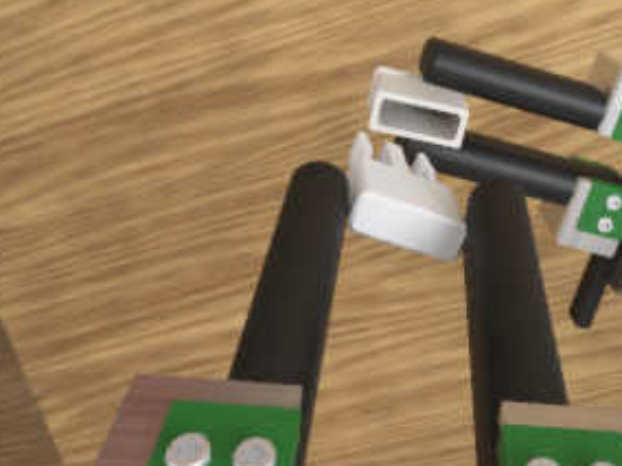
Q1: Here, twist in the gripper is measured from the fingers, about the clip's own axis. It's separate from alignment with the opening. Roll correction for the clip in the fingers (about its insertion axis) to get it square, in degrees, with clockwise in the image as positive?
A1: -17°
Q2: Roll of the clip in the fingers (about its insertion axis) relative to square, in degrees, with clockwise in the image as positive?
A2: 17°
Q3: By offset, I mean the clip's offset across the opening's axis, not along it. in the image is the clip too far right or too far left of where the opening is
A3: too far left
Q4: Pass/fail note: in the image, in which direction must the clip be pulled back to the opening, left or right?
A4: Right
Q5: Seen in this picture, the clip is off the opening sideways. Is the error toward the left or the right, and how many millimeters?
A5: Toward the left, 9 mm
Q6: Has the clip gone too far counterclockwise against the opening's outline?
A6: No
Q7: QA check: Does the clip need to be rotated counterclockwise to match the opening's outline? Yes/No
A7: Yes
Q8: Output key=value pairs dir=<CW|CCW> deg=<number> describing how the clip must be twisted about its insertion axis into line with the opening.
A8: dir=CCW deg=10
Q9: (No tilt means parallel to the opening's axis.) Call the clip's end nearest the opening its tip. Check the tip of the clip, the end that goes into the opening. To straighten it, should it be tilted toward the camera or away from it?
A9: Away from it
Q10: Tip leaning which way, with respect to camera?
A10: Toward the camera.
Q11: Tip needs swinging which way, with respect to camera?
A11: Away from the camera.
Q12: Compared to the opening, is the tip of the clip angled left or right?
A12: Left.
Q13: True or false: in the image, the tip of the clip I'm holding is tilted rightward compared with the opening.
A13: False
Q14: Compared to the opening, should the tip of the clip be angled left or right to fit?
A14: Right.
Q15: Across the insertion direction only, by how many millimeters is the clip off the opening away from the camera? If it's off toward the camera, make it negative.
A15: +6 mm
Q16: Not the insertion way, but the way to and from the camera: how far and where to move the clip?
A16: 6 mm closer to the camera
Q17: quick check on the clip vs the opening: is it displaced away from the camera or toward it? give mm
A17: away from the camera, 6 mm
